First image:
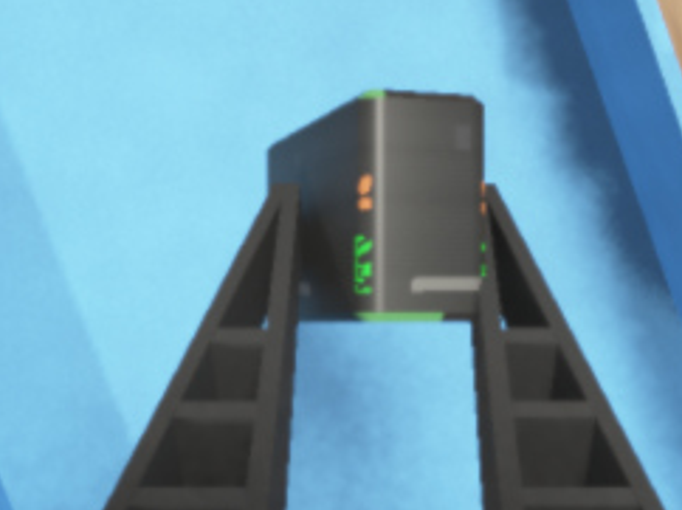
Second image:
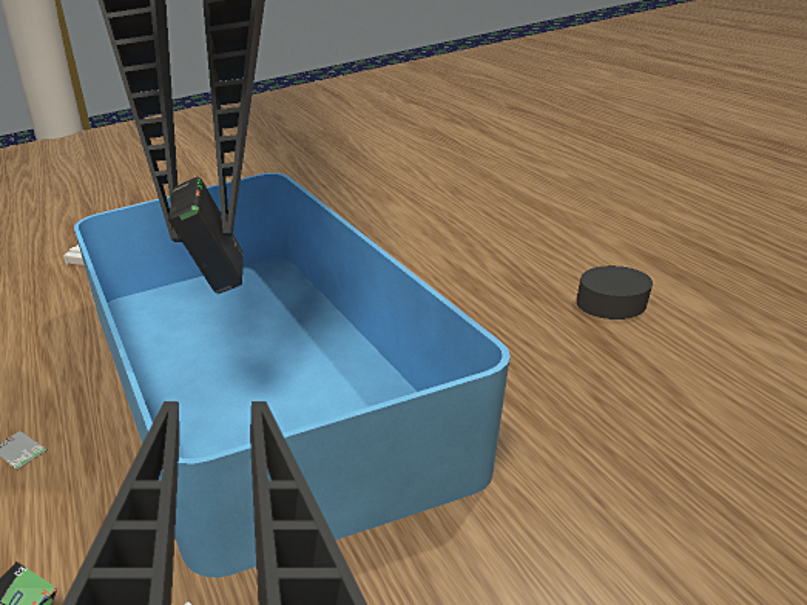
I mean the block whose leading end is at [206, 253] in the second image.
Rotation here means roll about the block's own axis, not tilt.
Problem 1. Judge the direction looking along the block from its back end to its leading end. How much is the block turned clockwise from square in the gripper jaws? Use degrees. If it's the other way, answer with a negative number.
19
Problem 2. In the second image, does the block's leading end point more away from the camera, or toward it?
toward
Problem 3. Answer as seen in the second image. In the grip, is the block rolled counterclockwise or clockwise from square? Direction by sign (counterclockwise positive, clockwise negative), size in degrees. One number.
19
